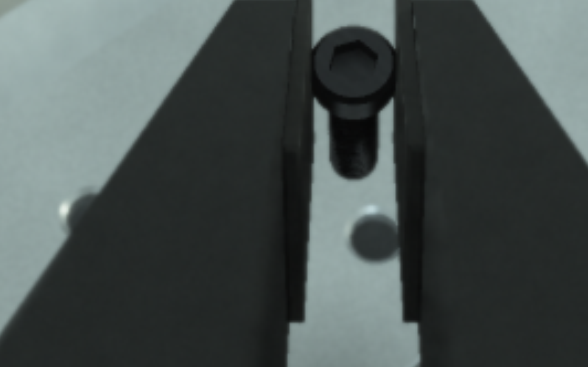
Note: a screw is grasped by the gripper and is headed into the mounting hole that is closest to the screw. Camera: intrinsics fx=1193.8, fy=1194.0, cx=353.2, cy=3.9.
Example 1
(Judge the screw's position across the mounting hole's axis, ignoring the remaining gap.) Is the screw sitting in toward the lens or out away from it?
in
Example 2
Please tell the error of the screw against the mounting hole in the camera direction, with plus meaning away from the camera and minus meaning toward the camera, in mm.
-5.1 mm
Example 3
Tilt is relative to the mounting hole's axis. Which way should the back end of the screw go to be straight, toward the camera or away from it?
Away from the camera, by 5°.
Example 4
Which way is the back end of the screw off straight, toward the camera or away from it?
Toward the camera, by 5°.
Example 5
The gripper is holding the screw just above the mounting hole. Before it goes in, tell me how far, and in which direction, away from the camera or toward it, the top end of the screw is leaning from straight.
5 degrees, toward the camera
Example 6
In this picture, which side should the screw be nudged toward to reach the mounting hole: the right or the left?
It should be nudged toward the right.
